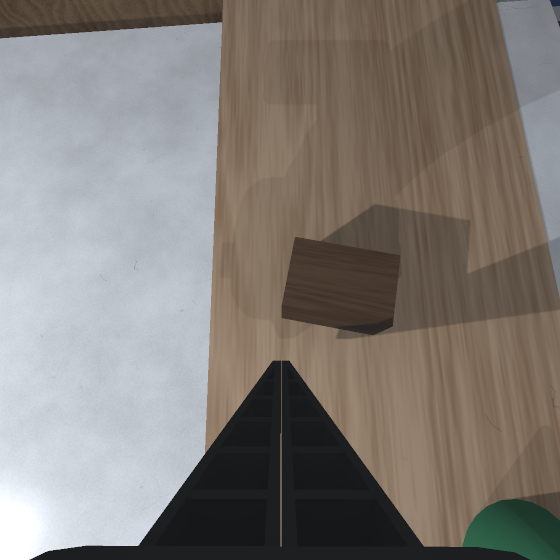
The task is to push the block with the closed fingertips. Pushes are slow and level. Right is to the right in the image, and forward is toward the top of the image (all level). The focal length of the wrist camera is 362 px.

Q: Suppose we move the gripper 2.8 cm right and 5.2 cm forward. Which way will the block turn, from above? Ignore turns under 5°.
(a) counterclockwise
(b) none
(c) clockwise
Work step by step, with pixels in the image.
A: The push goes from (281, 367) to (336, 262).
In the image, it goes mostly up.
The center of mass is at (336, 289). Projected to the push's height, it's at (339, 284).
The push's line passes left of the center of mass.
Pushing up, left of the center of mass, turns it clockwise.
Answer: c
